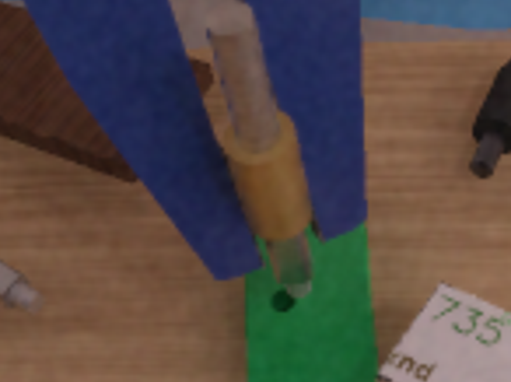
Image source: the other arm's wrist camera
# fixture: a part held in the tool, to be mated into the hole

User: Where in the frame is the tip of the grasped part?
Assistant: (299, 288)
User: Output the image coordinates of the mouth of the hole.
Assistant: (283, 300)
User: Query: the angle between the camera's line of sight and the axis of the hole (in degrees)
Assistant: 35°
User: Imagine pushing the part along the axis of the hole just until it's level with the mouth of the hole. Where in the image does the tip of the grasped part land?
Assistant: (305, 313)
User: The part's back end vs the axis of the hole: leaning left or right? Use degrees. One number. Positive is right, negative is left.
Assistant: 0
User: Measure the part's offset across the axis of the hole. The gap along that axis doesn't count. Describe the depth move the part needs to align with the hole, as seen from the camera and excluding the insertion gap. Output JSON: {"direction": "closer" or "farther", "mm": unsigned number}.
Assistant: {"direction": "farther", "mm": 4.3}
